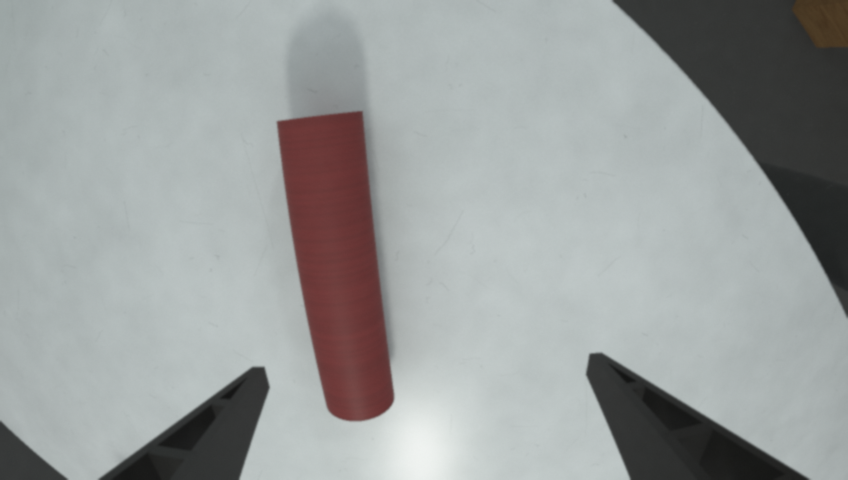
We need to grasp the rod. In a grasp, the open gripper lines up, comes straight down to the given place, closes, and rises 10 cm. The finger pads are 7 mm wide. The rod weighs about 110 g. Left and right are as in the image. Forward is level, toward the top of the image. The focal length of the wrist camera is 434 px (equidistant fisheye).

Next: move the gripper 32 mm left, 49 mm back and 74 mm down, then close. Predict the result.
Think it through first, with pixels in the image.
Open fingertips: (267, 369) and (451, 367)
Their height above the table: 16 mm
Way in: clear.
The fingers overlap it by 18 mm from their tips.
Width at the pads: 33 mm
Once gripped, the pads press on it head-on.
Weight: about 110 g
Center of mass: (339, 274), 50 mm horizontally from the middle of where it's gripped
The pads can hold that.
Answer: It's held firmly, and lifts cleanly.

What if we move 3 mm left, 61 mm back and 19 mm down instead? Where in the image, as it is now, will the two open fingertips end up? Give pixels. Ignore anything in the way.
(303, 471) and (532, 464)

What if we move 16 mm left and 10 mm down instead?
(228, 355) and (524, 349)

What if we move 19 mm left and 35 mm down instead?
(246, 317) and (498, 310)

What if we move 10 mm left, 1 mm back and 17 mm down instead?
(253, 347) and (538, 339)
